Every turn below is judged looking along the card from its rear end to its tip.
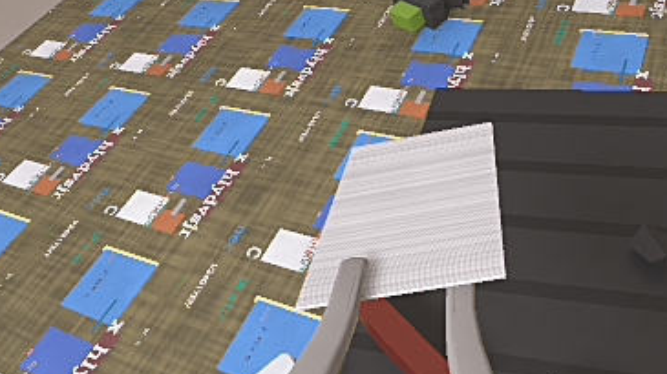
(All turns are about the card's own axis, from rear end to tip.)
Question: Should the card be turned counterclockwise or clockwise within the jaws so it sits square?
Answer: clockwise
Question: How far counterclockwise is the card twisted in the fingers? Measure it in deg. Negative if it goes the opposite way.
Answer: 13
